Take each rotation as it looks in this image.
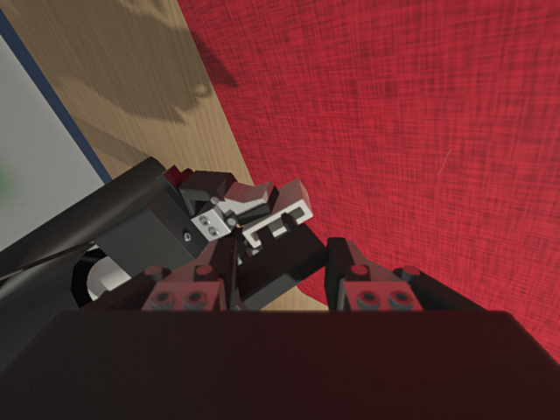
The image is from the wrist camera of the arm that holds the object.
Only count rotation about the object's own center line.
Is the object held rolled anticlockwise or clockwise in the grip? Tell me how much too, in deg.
31° anticlockwise
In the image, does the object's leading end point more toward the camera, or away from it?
Away
